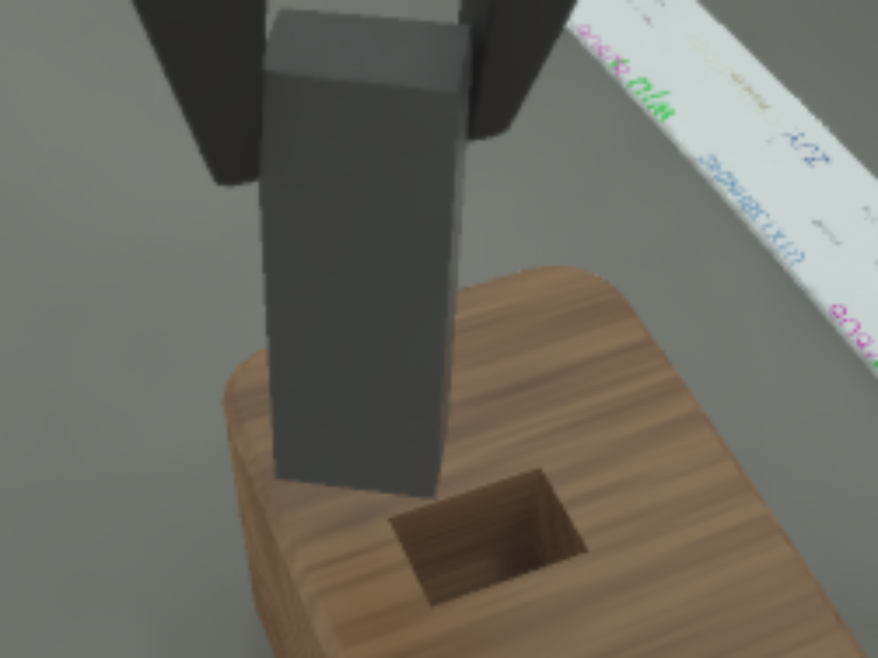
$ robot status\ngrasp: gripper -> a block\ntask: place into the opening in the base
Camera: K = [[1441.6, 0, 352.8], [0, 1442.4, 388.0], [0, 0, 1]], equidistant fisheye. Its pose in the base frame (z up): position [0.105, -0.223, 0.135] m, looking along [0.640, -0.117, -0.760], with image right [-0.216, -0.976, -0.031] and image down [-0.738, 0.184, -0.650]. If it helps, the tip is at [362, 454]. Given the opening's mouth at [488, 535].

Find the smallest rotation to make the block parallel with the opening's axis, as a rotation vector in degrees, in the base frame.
[-3, -4, 0]

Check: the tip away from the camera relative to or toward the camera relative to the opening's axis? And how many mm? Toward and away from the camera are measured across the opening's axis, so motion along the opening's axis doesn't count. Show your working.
Tip at [362, 454], opening at [488, 535]
Gap along the axis ≈ 12.4 mm
Pushed straight in, it lands at [365, 523]
Its miss has a component of 10.0 px away from the camera
Scale that way ≈ 7.47 px/mm
Offset = 10.0 / 7.47 = 1.3 mm
Final answer: away, 1.3 mm

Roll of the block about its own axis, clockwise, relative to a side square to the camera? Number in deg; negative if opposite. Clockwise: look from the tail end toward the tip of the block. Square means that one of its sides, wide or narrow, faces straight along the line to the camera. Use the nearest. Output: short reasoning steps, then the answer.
Across its tip, its midline runs from [285, 444] to [441, 463]
Square to the camera, that would run from [283, 453] to [442, 454]
So it's rolled about 9° clockwise
Final answer: 9

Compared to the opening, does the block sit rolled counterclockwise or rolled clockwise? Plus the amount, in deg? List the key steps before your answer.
Across its tip, its midline runs from [285, 444] to [441, 463]
Matched to the opening, that would run from [287, 475] to [436, 433]
So it's rolled about 30° clockwise
Final answer: clockwise, 30°

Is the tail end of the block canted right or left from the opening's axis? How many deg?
right, 2°

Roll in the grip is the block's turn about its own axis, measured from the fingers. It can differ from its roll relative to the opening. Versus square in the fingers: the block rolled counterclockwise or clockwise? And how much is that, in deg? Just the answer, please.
clockwise, 31°

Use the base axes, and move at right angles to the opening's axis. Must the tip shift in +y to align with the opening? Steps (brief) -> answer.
Move right ≈ 13.4 mm, along [-0.26, -0.97, 0.00]
Move away from the camera ≈ -1.3 mm, along [0.97, -0.26, 0.00]
y: 13.4 × -0.97 + -1.3 × -0.26 = -12.7 mm
Final answer: no

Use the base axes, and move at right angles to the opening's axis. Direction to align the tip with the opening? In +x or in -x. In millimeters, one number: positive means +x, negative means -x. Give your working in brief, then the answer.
Move right ≈ 13.4 mm, along [-0.26, -0.97, 0.00]
Move away from the camera ≈ -1.3 mm, along [0.97, -0.26, 0.00]
x: 13.4 × -0.26 + -1.3 × 0.97 = -4.7 mm
Final answer: -4.7

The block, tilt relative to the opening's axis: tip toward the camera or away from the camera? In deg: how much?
toward, 4°

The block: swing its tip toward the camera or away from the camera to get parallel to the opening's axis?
away

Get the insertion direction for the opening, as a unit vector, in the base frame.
[0.00, 0.00, -1.00]

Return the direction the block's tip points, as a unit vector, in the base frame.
[-0.07, 0.05, -1.00]

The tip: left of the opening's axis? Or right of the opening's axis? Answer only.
left

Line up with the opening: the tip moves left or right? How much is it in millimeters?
right, 13.4 mm
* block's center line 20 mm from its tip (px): [364, 309]
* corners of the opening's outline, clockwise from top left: [387, 518], [540, 467], [589, 551], [431, 607]
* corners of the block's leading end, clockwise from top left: [294, 409], [447, 428], [435, 501], [275, 480]
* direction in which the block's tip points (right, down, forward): [0.00, 0.71, 0.71]
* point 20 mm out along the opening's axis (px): [496, 419]
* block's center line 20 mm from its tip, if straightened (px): [357, 321]
